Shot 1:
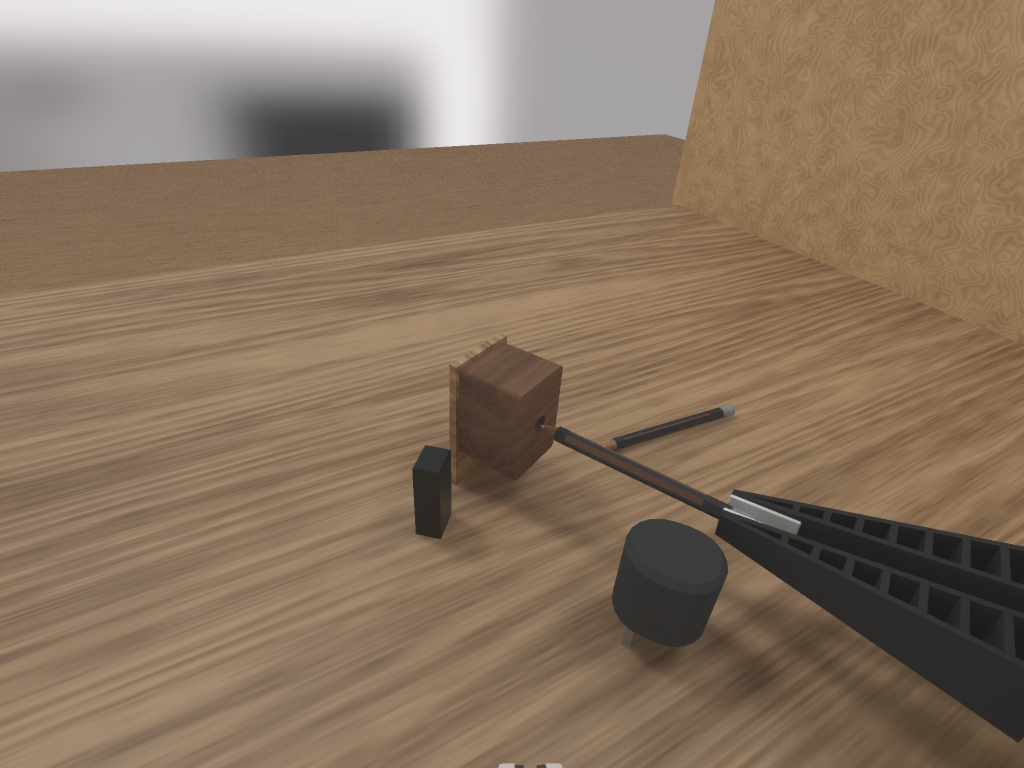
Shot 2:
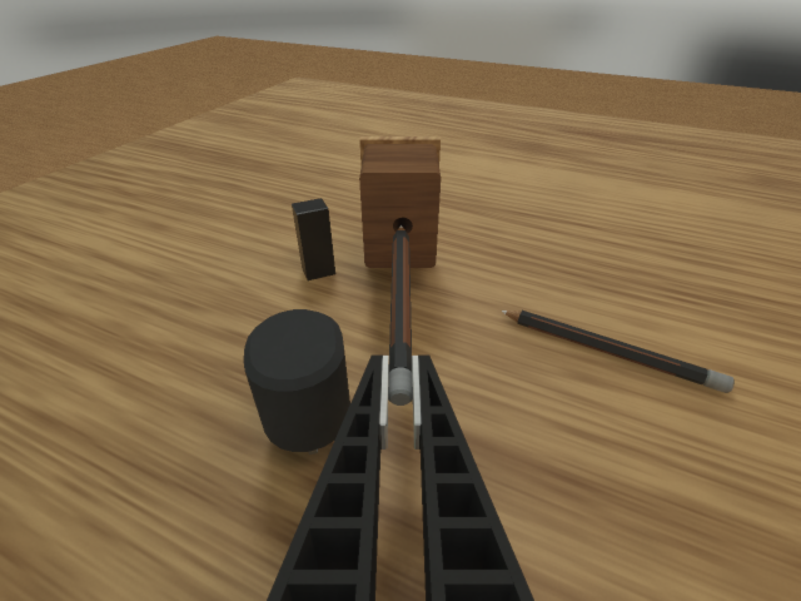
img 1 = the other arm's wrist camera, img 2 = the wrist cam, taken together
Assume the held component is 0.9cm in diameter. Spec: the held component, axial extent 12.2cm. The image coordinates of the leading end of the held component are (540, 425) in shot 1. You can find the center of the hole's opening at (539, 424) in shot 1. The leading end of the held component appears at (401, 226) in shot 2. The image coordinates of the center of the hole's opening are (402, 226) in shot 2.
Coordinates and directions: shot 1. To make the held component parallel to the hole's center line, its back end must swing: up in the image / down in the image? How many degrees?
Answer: 0°
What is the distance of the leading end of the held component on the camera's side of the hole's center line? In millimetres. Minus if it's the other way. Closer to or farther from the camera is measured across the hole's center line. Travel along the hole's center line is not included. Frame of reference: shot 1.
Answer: +1
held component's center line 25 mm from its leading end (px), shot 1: (578, 443)
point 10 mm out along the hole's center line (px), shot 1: (554, 431)
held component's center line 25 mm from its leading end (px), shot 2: (401, 250)
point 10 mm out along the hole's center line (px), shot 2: (402, 235)
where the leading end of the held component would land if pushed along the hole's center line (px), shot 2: (401, 225)
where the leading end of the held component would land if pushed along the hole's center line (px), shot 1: (538, 424)
